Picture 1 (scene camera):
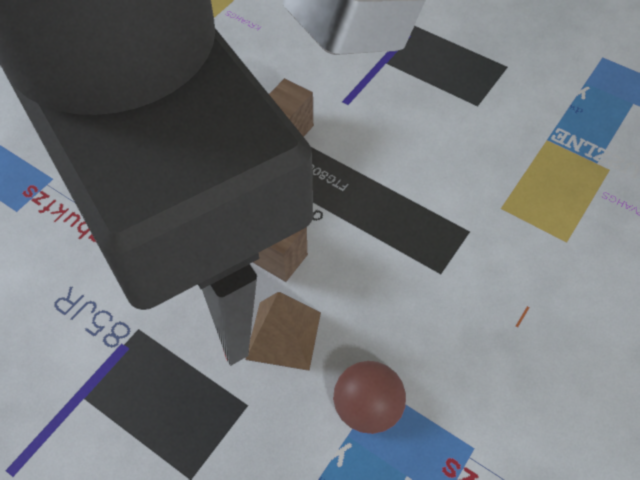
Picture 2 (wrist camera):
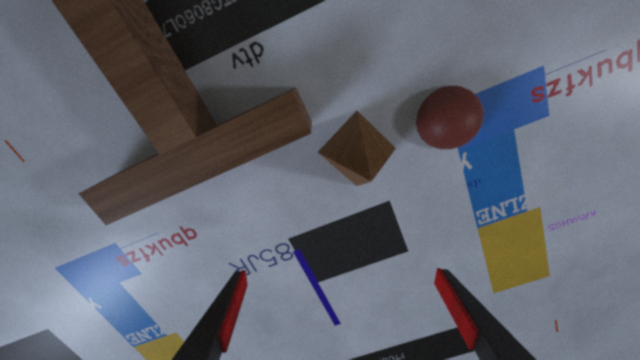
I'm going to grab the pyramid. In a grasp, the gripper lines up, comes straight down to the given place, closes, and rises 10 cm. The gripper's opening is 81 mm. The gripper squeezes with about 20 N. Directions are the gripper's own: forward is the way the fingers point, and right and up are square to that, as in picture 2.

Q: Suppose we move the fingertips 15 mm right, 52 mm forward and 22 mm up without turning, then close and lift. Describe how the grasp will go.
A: It slips out as the fingers close.

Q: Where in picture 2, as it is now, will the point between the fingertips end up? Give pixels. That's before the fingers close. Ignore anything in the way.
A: (361, 181)

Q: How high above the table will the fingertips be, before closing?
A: 19 mm

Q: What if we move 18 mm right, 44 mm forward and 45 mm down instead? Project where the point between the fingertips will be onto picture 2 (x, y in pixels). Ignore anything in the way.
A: (361, 283)

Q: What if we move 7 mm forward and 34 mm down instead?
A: (338, 319)
